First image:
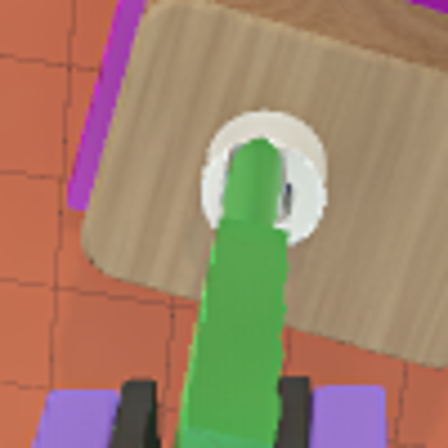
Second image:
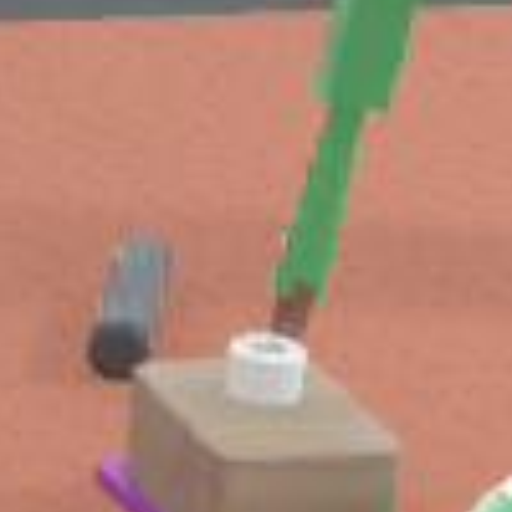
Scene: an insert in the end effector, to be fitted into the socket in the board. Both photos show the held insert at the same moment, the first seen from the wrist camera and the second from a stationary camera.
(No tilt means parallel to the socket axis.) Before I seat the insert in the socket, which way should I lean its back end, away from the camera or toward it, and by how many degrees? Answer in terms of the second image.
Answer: Toward the camera, by 4.9 degrees.

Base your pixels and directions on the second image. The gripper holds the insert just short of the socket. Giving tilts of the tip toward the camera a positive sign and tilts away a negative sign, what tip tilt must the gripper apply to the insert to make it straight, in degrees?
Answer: -4.9°

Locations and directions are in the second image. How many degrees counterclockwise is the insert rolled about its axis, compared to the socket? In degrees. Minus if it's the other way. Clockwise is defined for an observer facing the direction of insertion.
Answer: 4.9

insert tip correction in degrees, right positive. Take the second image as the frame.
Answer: 8.5

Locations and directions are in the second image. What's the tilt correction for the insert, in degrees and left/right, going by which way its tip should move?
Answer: 8.5° right

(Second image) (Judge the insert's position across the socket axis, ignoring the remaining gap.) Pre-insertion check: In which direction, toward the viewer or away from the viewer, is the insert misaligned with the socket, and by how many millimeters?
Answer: Away from the viewer, 3 mm

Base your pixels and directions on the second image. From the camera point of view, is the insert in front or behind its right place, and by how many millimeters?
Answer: Behind, 3 mm
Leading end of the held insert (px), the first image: (255, 168)
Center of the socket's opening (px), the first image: (262, 197)
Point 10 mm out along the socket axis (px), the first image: (256, 238)
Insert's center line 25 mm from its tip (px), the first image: (246, 237)
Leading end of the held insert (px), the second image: (285, 333)
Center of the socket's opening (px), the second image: (267, 347)
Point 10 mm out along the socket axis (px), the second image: (273, 293)
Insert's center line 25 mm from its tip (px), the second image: (322, 196)
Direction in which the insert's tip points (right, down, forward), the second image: [-0.24, 0.87, 0.43]
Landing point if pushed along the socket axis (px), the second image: (284, 343)
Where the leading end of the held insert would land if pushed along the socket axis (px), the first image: (256, 161)

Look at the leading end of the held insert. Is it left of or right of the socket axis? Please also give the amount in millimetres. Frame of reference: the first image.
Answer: 1 mm left

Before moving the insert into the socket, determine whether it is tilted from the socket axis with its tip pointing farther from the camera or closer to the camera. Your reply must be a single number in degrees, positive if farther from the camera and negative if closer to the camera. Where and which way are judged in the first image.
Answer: 9.8

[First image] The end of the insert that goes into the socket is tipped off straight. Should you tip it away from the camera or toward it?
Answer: toward
